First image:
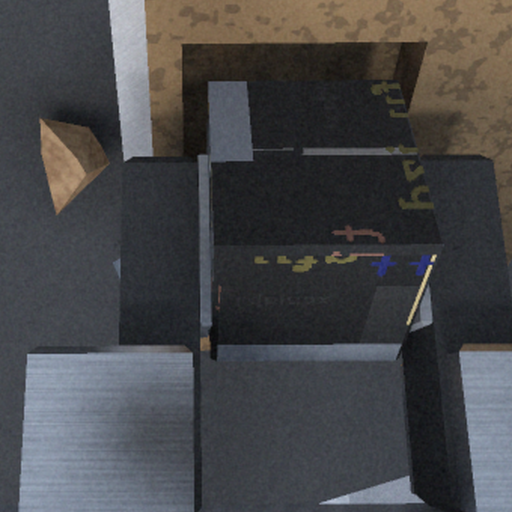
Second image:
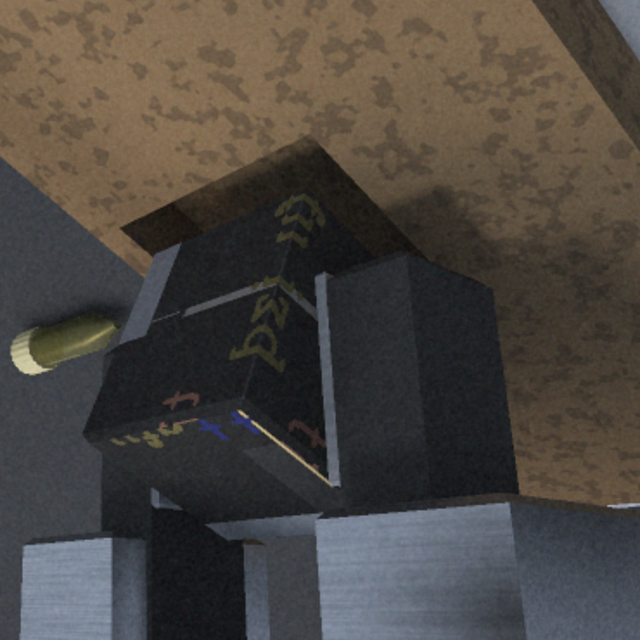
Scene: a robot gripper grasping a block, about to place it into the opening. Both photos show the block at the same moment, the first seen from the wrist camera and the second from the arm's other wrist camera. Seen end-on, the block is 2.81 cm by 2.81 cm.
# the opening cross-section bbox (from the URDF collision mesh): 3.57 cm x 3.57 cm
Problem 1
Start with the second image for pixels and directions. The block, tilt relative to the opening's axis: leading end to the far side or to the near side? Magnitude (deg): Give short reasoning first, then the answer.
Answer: Leading end at [292, 280]
30 mm back along its center line: [237, 469]
If it were straight, that would be at [236, 469]
The difference has a component of 0.3 px to the far side
At about 3.5 px/mm, that's 0.3 / 3.5 = 0.1 mm
Its back end leans asin(0.1 / 30) = 0° that way
Answer: 0°
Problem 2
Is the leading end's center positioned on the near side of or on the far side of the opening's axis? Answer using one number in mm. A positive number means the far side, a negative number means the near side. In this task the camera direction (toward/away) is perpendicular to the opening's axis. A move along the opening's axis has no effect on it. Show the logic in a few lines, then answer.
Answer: The second image: leading end at [292, 280], opening at [289, 267]
The first image: leading end at [293, 141], opening at [293, 130]
Let g be the gap along the axis, d the offset away from the second image's camera, and s the offset to the right in the second image
s ≈ 0.9 mm
In the second image it looks 1.6 mm out along the axis: 0.79 g + 0.62 d = 1.6
In the first image it looks -0.2 mm across the axis (right is positive): -0.87 d + 0.49 s = -0.2
Solving: g = 1.4 mm, d = 0.7 mm
Answer: 0.7
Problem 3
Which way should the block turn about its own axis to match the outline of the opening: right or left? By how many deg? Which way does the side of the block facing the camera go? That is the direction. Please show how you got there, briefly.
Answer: Across its leading end, its midline runs from [230, 222] to [348, 332]
Matched to the opening, that would run from [230, 222] to [348, 332]
So it's rolled about 0°
Answer: 0°
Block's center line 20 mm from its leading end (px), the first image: [306, 241]
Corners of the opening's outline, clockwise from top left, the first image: [181, 43], [427, 41], [383, 200], [183, 201]
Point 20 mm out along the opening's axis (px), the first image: [306, 227]
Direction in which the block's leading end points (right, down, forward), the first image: [0.00, -0.74, 0.67]
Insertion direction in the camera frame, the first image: [0.00, -0.74, 0.68]
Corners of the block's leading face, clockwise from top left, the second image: [166, 251], [307, 189], [427, 311], [281, 351]
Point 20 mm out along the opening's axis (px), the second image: [253, 385]
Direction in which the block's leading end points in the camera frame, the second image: [0.31, -0.79, 0.53]
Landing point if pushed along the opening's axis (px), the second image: [294, 272]
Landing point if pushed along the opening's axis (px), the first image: [292, 135]
